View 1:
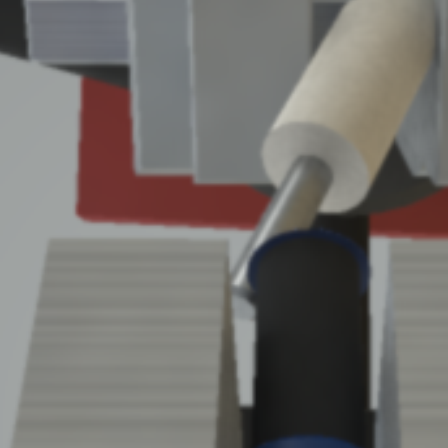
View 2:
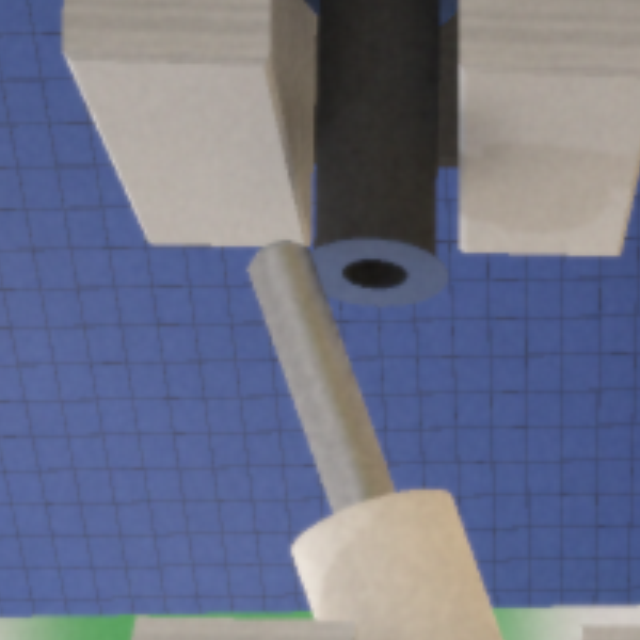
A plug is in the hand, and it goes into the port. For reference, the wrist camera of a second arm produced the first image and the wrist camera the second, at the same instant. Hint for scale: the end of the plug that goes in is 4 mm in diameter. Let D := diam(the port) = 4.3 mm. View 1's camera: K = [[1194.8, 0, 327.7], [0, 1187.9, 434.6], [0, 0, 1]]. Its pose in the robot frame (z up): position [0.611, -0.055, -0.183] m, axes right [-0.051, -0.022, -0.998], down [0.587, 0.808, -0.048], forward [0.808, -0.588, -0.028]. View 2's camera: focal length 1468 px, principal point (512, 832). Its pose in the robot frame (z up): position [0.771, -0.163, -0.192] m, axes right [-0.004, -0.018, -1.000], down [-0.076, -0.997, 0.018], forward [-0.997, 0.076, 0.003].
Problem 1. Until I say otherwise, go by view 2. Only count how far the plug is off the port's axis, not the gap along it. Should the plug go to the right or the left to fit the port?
It should go to the right.
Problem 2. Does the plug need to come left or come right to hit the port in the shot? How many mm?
Right, 6.2 mm
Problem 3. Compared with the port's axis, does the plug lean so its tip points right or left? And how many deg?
20° left
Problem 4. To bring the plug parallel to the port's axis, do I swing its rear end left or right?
left
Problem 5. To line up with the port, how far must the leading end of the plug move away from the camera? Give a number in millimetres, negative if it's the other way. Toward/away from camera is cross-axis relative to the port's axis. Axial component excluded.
5.0
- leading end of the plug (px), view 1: (239, 308)
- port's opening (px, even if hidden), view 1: (308, 274)
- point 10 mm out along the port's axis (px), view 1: (308, 185)
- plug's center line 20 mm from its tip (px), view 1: (322, 154)
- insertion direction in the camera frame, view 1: [0.01, 0.81, -0.59]
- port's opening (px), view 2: (375, 273)
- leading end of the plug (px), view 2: (276, 253)
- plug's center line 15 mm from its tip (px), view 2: (356, 480)
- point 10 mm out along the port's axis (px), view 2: (372, 423)
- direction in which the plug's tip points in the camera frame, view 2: [-0.33, -0.94, 0.06]
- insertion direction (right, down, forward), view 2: [0.01, -1.00, 0.08]
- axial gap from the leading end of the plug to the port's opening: 1.5 mm
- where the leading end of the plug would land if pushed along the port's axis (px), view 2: (277, 230)
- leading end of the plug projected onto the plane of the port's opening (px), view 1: (238, 321)
